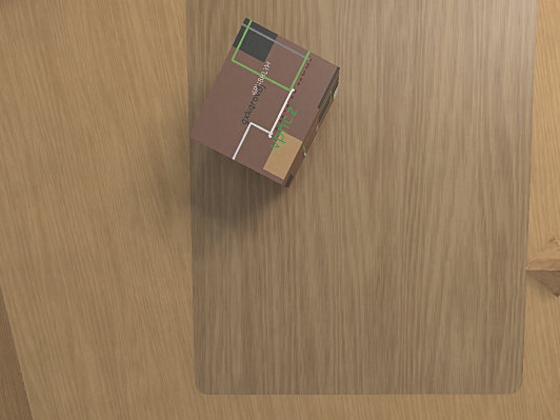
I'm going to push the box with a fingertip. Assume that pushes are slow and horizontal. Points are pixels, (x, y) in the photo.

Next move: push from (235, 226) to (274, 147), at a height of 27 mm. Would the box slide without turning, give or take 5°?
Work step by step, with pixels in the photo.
In the photo, it goes mostly up.
The center of mass is at (269, 112).
The push's line passes right of the center of mass.
Pushing up, right of the center of mass, turns it counterclockwise.
Answer: No.
